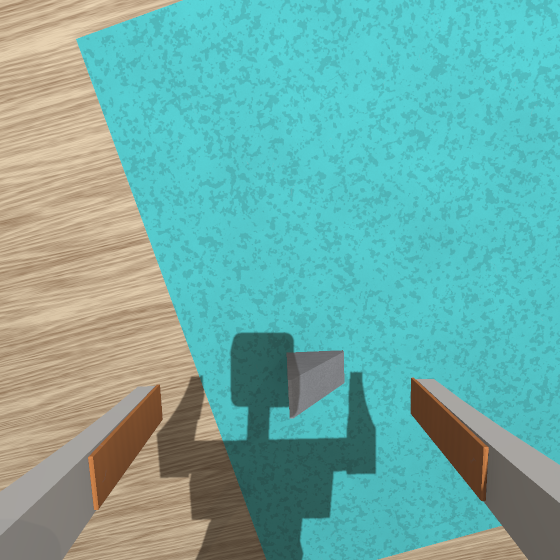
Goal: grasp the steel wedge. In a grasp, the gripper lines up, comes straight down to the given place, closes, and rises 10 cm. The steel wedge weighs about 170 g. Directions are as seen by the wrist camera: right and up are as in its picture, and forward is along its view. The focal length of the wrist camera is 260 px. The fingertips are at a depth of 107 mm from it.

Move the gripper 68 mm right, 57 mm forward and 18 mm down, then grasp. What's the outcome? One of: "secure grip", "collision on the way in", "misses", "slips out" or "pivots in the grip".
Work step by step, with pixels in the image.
Open fingertips: [309, 387] and [471, 382]
Their height above the table: 26 mm
Way in: a finger hits the steel wedge at [300, 406].
Answer: collision on the way in

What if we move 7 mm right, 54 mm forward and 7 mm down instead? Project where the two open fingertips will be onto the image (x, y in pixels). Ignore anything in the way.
[212, 371] and [377, 366]

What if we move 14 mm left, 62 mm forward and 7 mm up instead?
[184, 346] and [340, 341]

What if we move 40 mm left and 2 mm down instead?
[64, 406] and [311, 400]
